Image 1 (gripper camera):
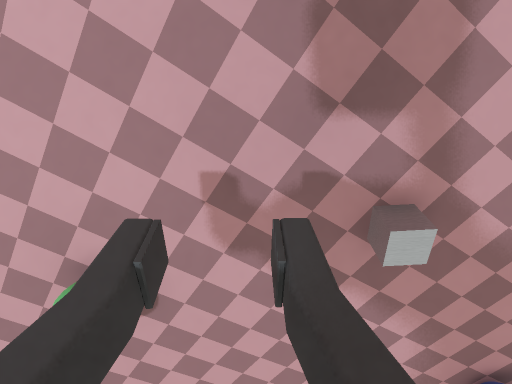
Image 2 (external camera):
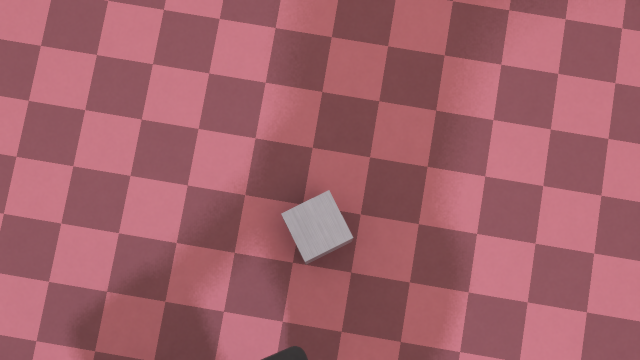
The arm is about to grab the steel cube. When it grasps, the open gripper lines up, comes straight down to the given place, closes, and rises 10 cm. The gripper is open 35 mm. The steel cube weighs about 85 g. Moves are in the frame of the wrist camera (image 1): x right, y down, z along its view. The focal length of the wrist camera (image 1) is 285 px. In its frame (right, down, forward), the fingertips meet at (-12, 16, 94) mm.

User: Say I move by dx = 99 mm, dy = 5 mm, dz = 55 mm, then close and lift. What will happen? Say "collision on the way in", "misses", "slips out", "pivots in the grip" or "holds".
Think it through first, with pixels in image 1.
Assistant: Open fingertips: (388, 232) and (454, 232)
Their height above the table: 11 mm
Way in: a finger hits the steel cube at (395, 250).
Answer: collision on the way in
